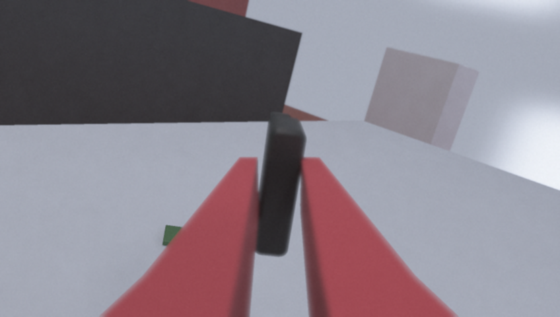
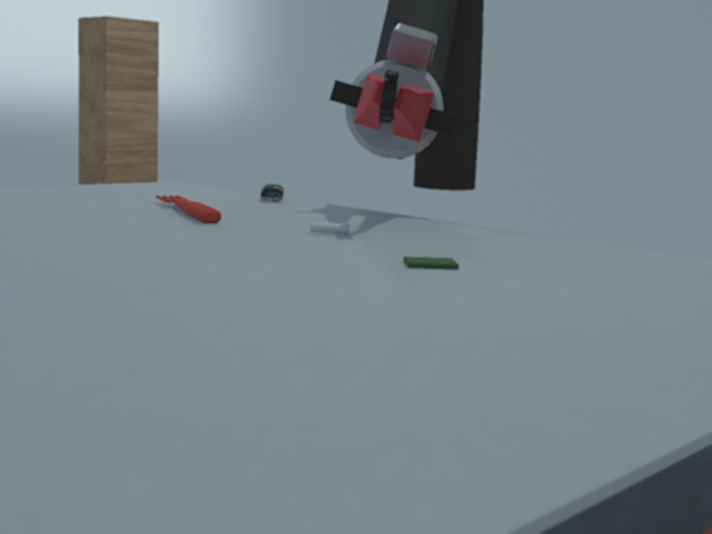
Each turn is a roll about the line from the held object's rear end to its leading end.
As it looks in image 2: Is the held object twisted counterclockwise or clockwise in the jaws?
Counterclockwise
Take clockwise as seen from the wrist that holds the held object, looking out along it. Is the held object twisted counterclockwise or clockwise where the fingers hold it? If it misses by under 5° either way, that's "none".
Clockwise
